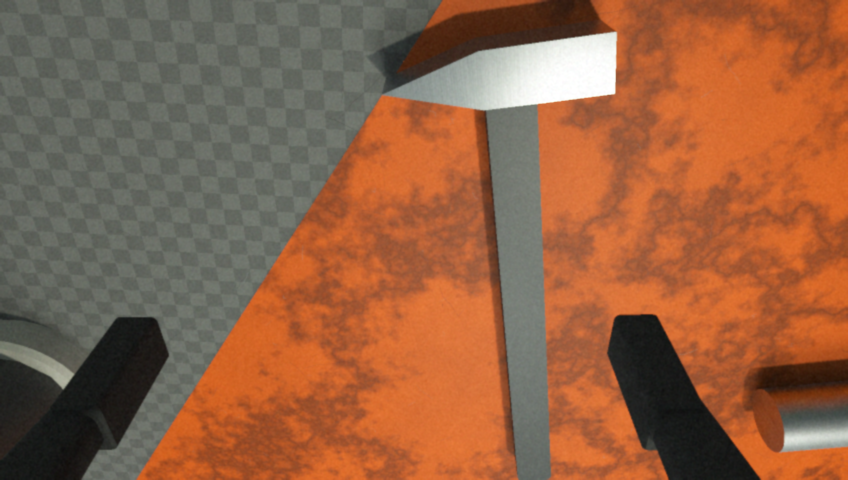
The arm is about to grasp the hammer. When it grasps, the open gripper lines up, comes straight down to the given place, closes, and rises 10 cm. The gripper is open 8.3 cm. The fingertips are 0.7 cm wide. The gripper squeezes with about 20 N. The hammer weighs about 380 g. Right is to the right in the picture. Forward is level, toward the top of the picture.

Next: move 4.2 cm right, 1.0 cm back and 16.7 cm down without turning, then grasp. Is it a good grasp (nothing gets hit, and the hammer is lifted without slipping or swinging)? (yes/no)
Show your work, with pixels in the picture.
Open fingertips: [415, 104] and [602, 101]
Their height above the table: 0.2 cm
Way in: clear.
The fingers overlap it by 1.6 cm from their tips.
Width at the pads: 2.1 cm
Once gripped, the pads press on it about 5° from head-on.
Weight: about 380 g
Center of mass: [517, 117], 0.4 cm horizontally from the middle of where it's gripped
The pads can hold that.
Answer: yes

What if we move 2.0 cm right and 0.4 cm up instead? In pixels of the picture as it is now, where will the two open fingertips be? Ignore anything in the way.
[268, 351] and [730, 349]

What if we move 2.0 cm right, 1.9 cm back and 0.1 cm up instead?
[281, 412] and [695, 412]

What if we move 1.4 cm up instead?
[129, 394] and [633, 393]

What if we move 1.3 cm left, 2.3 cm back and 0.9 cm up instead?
[105, 457] and [532, 457]

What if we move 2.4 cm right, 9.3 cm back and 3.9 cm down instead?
[352, 471] and [603, 472]

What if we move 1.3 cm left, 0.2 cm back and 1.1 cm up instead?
[64, 385] and [544, 384]

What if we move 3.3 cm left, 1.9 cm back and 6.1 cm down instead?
[151, 246] and [430, 244]
